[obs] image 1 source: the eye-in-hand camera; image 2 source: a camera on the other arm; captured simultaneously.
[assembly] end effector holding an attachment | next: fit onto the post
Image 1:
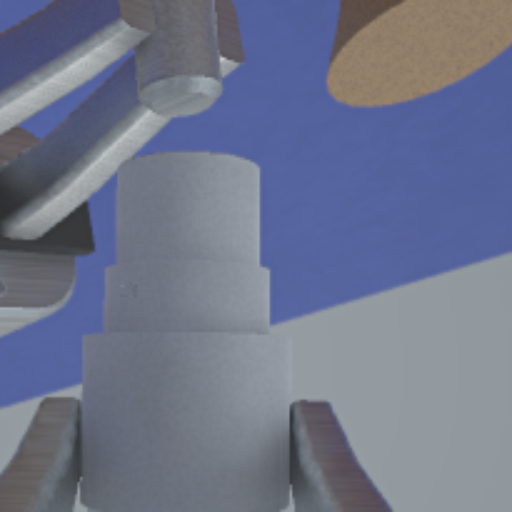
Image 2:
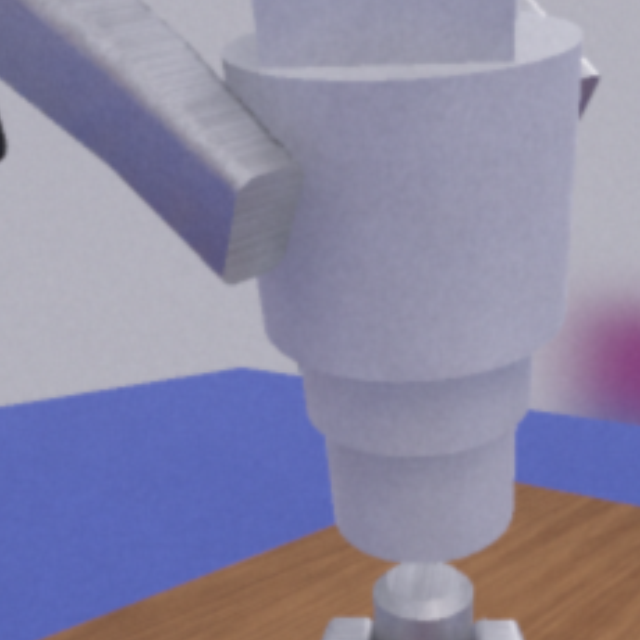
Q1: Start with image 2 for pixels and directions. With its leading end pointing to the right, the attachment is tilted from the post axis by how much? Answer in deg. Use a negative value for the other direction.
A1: 2
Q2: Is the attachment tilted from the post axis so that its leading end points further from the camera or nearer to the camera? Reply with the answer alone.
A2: further
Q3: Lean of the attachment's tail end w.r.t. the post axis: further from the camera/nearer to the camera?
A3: nearer
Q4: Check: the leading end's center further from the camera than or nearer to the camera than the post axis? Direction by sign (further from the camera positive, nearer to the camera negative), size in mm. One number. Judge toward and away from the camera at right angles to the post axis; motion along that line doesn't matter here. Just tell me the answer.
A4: 0.1
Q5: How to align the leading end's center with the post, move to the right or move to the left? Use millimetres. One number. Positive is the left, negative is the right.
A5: 0.0
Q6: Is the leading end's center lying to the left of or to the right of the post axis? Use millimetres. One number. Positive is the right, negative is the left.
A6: 0.0
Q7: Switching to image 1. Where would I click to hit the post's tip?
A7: (181, 104)
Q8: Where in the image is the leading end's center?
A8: (188, 170)
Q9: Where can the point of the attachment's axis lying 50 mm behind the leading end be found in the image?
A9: (185, 452)
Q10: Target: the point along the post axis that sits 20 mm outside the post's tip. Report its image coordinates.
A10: (192, 214)
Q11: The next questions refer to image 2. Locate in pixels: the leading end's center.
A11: (423, 509)
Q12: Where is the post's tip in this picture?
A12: (423, 579)
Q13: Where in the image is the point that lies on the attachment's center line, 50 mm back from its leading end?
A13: (405, 131)
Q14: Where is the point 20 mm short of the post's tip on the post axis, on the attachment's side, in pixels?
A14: (423, 458)
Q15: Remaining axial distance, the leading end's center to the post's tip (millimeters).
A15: 12.0 mm
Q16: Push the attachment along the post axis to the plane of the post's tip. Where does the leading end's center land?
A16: (423, 579)
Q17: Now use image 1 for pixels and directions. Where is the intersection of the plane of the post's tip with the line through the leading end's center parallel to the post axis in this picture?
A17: (182, 104)
